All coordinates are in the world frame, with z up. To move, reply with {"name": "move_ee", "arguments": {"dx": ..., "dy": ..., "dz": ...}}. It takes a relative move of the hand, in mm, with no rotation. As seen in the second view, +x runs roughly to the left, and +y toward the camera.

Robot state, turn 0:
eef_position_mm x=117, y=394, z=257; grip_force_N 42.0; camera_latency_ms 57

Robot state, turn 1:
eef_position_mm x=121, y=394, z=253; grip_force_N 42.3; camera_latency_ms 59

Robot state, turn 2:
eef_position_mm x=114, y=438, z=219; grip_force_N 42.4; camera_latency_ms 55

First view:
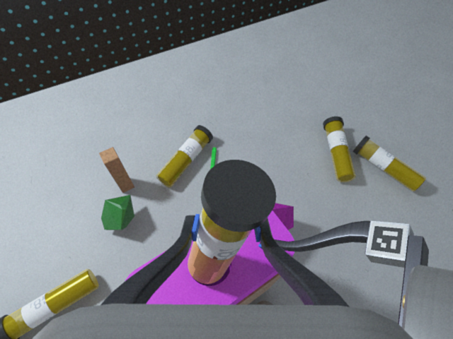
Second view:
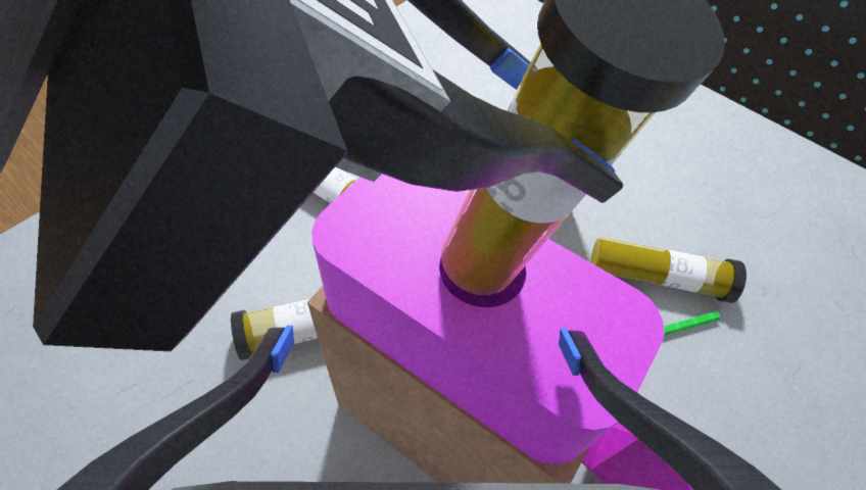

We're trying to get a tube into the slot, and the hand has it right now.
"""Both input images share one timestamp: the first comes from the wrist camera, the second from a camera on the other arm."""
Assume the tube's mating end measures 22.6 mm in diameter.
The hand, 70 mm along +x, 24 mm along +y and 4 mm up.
{"name": "move_ee", "arguments": {"dx": 70, "dy": 24, "dz": 4}}

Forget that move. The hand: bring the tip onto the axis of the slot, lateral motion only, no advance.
{"name": "move_ee", "arguments": {"dx": -2, "dy": 1, "dz": 0}}

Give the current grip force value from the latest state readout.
42.4 N

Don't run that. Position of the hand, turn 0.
x=117, y=394, z=257
